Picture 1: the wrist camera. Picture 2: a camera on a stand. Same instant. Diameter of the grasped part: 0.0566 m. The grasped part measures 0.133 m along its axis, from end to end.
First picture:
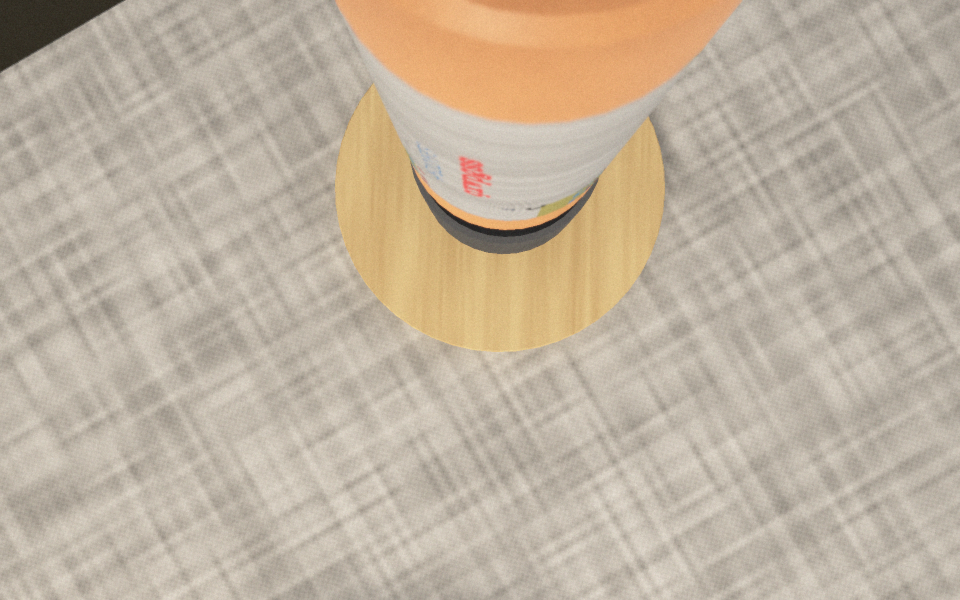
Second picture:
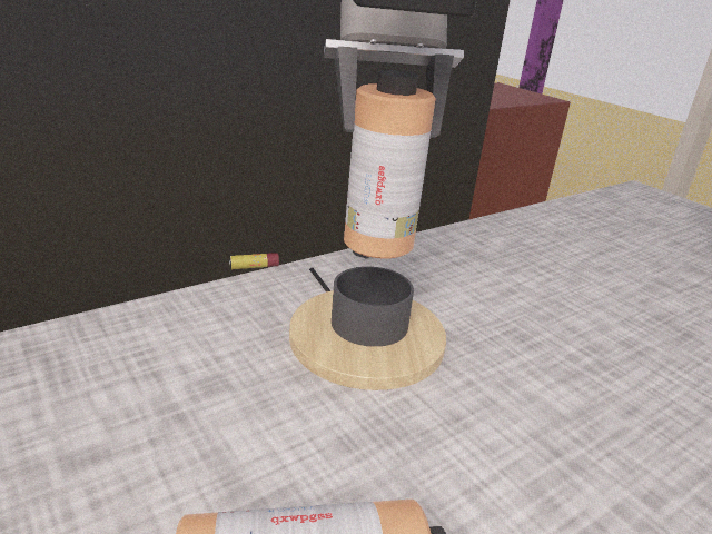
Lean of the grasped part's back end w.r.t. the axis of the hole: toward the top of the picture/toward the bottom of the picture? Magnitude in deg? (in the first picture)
0°
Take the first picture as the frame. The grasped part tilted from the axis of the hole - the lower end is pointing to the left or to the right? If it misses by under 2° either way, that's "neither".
neither
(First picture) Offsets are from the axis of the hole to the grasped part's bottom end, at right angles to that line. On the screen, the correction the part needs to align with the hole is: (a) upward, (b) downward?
(a) upward
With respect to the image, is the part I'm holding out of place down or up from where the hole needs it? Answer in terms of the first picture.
down
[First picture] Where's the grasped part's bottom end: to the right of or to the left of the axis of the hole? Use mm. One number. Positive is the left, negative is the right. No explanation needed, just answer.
1.1
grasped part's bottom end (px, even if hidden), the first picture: (506, 131)
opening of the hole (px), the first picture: (506, 146)
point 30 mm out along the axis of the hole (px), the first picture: (509, 119)
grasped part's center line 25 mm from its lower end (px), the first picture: (510, 100)
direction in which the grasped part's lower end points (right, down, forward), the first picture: [0.01, 0.03, 1.00]
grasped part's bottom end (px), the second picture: (378, 243)
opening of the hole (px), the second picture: (373, 285)
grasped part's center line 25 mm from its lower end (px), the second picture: (381, 215)
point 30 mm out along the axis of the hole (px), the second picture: (377, 254)
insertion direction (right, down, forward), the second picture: [-0.08, 0.88, 0.47]
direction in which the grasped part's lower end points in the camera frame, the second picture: [-0.09, 0.88, 0.46]
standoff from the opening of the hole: 43.5 mm
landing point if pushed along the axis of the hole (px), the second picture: (373, 289)
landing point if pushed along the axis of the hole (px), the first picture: (503, 167)
